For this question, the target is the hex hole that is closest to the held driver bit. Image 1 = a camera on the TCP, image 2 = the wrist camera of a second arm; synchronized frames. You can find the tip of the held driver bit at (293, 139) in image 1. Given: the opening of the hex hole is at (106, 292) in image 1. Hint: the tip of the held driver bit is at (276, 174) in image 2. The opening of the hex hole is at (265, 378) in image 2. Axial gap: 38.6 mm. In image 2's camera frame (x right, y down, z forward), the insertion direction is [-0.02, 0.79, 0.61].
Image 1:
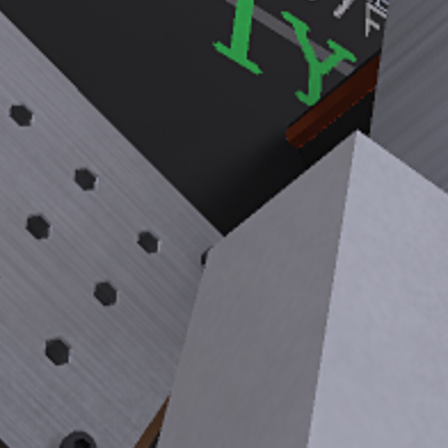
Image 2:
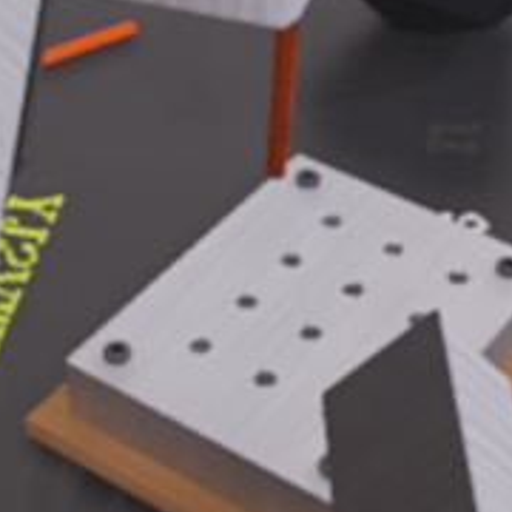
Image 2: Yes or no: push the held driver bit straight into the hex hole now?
No. Turn the held driver bit 17 deg clockwise, as seen from its tail end. Then push it straight in.
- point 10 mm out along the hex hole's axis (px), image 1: (152, 255)
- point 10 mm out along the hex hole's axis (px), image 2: (267, 328)
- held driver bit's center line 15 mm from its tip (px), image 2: (282, 85)
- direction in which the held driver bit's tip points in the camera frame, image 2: [-0.03, 0.78, 0.63]
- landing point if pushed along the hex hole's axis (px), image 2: (264, 378)
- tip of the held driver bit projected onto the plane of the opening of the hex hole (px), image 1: (107, 293)
